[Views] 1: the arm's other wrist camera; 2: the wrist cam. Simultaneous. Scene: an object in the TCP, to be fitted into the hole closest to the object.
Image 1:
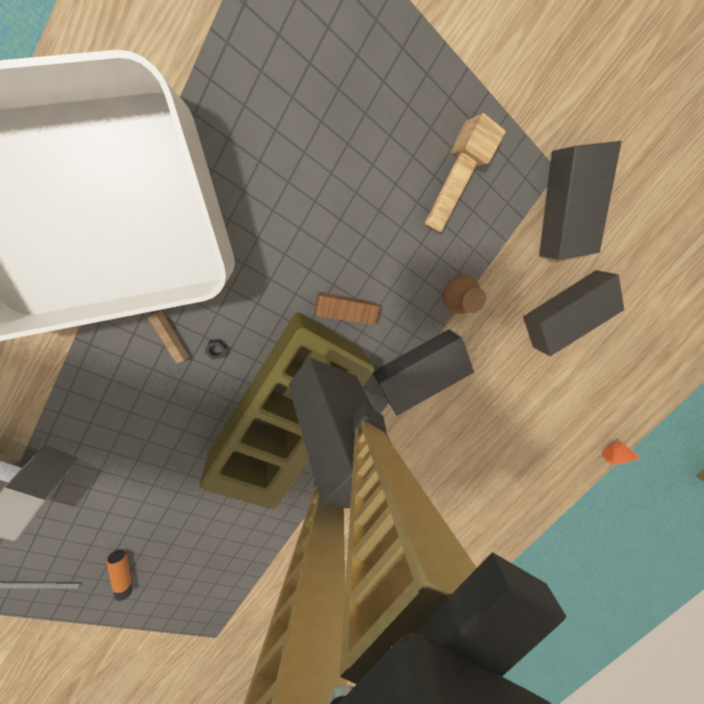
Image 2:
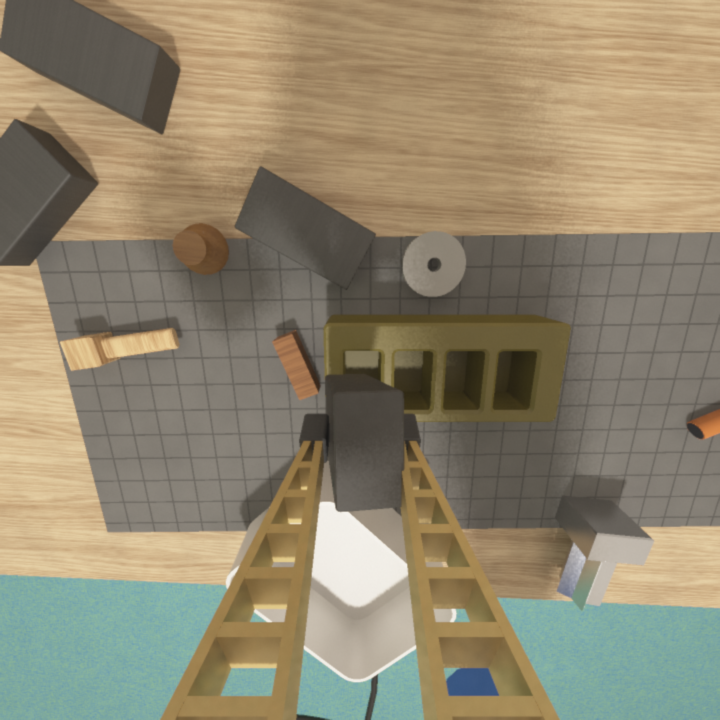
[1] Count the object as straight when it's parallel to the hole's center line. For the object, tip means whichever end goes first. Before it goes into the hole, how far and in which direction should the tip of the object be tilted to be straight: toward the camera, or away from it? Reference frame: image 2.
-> 14.3° toward the camera

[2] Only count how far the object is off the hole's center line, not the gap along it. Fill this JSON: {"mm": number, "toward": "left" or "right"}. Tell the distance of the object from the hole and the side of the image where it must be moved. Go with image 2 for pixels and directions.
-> {"mm": 8.3, "toward": "right"}

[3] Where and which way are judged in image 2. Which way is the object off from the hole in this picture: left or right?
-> left

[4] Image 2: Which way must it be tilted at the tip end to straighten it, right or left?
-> right

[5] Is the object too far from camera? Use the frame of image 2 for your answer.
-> Yes

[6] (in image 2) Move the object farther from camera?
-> No
